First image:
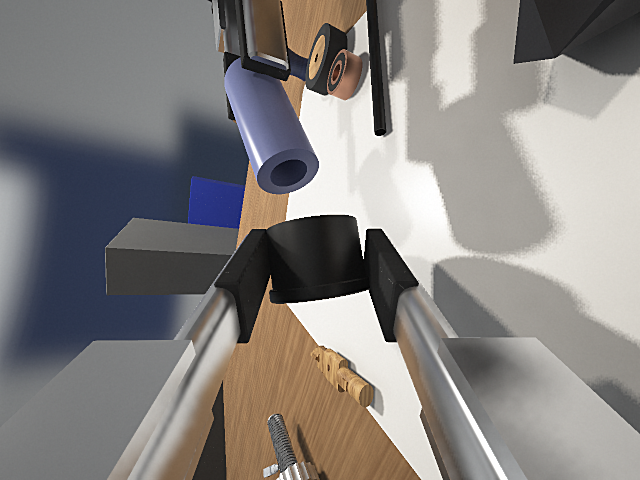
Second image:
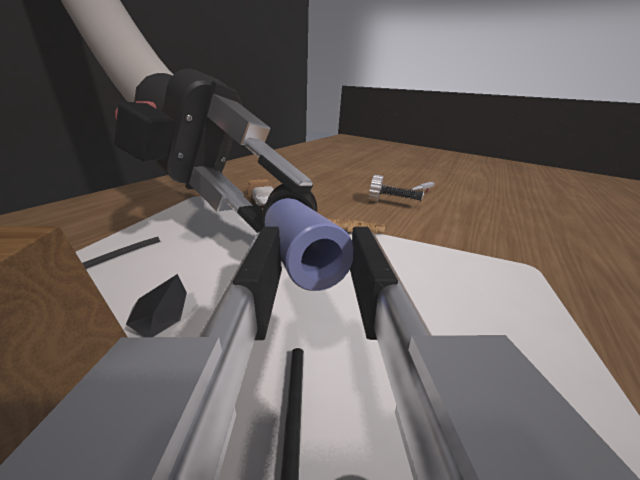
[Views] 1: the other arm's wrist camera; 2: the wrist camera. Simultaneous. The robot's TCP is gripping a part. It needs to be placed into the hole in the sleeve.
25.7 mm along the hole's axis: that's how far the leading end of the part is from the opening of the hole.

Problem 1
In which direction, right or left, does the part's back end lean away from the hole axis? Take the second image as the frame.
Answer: right

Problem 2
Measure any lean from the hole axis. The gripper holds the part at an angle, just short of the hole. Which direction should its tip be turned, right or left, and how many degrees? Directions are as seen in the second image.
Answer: Right, 16 degrees

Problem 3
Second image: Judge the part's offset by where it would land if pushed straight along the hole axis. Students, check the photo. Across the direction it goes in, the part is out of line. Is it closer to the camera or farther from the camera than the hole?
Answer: Closer

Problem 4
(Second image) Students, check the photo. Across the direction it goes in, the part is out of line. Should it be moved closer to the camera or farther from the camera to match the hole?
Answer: Farther

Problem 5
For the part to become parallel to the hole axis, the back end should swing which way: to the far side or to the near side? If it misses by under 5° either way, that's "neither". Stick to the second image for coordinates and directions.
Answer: far side

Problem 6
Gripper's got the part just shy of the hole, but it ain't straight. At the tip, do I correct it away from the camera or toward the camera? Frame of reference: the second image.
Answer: Toward
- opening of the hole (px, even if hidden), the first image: [311, 226]
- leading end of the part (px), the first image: [289, 173]
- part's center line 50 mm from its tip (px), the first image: [259, 102]
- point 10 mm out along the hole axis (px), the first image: [308, 205]
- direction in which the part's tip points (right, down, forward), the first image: [0.36, 0.86, -0.35]
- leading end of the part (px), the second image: [288, 221]
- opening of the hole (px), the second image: [288, 218]
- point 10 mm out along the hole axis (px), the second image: [287, 222]
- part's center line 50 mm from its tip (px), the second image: [311, 247]
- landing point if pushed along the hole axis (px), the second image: [291, 210]
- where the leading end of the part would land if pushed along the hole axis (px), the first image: [296, 228]

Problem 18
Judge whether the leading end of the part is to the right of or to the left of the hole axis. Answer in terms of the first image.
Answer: left

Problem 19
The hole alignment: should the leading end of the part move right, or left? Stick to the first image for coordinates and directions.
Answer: right

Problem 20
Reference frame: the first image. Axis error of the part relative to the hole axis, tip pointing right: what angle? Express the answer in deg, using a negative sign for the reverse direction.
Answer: 13

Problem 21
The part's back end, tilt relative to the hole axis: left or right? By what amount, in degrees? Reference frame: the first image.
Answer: left, 13°
